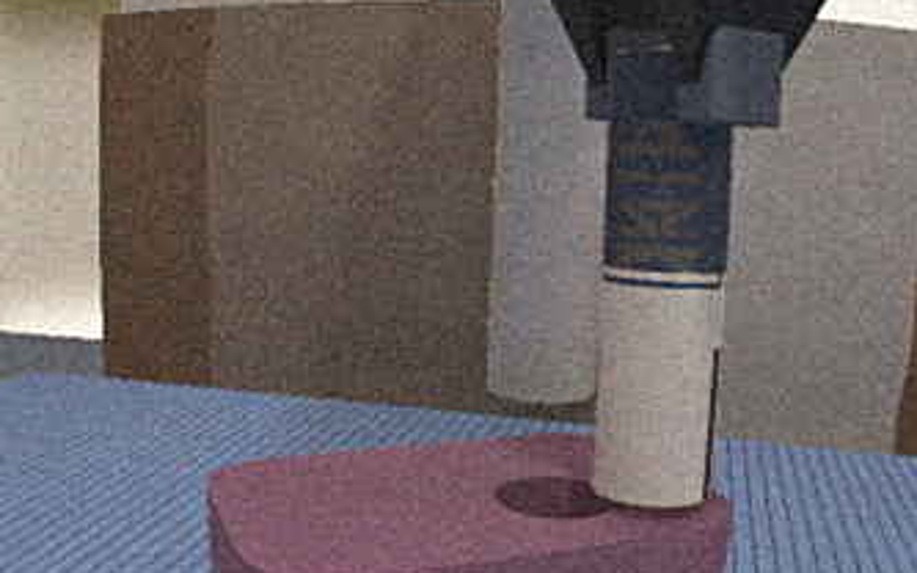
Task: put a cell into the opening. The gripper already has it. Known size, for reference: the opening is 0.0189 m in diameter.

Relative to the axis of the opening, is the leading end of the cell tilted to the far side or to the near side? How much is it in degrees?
2° to the near side
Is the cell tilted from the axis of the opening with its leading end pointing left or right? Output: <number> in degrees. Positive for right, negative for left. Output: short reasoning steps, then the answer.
Leading end at (650, 489)
50 mm back along its center line: (669, 157)
If it were straight, that would be at (677, 158)
The difference has a component of 6.9 px left
At about 6.92 px/mm, that's 6.9 / 6.92 = 1.0 mm
Its upper end leans asin(1.0 / 50) = 1° that way, so its leading end points right
Answer: 1
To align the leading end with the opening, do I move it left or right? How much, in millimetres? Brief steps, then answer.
Leading end at (650, 489), opening at (555, 496)
Gap along the axis ≈ 2.0 mm
Pushed straight in, it lands at (649, 501)
Its miss has a component of 94.1 px right
Scale that way ≈ 6.51 px/mm
Offset = 94.1 / 6.51 = 14.5 mm
Answer: 14.5 mm left
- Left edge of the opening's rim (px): (494, 491)
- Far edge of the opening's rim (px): (559, 477)
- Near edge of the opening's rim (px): (550, 518)
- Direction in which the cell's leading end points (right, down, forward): [-0.03, 0.97, 0.24]
